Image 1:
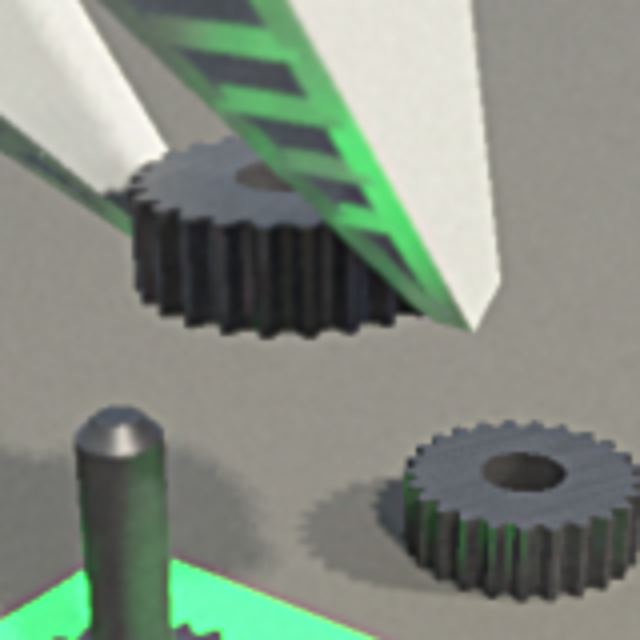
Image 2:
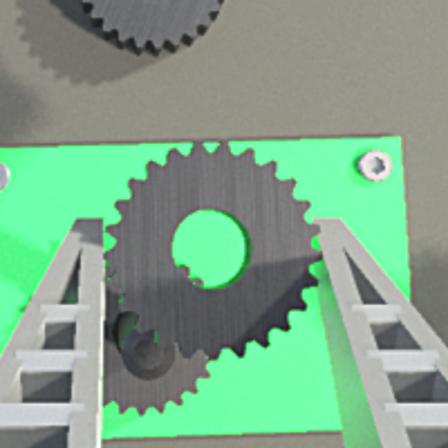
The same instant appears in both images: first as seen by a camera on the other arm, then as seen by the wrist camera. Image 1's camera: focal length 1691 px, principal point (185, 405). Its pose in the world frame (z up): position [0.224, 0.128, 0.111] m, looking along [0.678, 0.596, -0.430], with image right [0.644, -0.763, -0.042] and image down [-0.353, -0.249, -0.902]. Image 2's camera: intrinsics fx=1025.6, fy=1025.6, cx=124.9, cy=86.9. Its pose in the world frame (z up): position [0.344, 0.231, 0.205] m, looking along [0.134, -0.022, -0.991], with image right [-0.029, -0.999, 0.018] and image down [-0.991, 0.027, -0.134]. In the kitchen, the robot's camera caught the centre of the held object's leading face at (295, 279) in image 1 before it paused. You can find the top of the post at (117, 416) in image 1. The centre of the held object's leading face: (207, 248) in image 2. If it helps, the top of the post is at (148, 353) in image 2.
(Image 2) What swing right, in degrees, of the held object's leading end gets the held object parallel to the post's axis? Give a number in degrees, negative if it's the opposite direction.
-1
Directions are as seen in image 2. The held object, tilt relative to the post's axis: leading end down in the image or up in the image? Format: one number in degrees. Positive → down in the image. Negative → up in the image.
+1
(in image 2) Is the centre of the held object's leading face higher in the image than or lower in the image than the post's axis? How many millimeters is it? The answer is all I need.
Higher, 16.2 mm
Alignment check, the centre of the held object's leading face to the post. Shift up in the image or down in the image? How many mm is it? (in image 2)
Down, 16.2 mm
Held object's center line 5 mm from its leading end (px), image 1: (294, 227)
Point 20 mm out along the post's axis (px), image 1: (104, 209)
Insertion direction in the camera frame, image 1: [0.04, 0.90, 0.43]
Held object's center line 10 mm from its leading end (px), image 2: (213, 249)
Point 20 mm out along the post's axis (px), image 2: (154, 372)
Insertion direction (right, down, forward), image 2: [-0.02, 0.13, 0.99]
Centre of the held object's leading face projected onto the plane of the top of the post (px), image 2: (200, 247)
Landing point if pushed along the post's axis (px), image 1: (297, 379)
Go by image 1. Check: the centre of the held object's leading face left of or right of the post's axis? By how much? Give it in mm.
Right, 16.9 mm
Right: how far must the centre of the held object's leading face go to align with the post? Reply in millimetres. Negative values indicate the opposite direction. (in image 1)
-16.9
